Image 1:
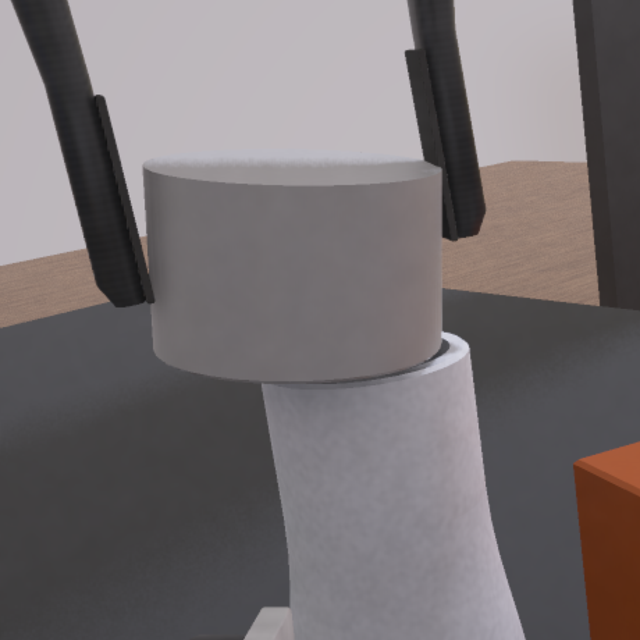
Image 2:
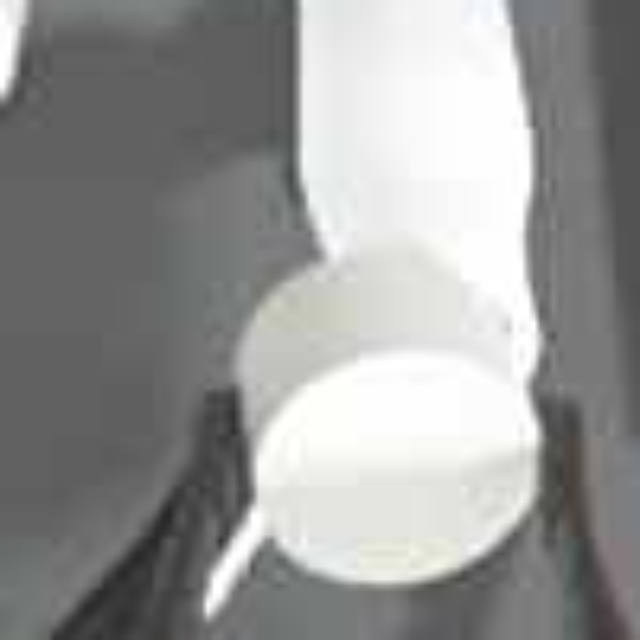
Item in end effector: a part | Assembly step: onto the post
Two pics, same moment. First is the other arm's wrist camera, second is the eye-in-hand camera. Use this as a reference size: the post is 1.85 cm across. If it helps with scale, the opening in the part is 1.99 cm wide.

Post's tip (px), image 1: (365,354)
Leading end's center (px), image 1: (301,346)
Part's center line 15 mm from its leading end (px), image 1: (296,174)
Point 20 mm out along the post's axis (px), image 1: (333,130)
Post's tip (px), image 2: (432,348)
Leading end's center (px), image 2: (372,360)
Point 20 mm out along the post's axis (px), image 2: (444,483)
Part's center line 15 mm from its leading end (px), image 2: (398,466)
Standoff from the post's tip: 2 mm
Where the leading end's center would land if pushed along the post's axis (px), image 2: (372,348)
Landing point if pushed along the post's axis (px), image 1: (304,366)
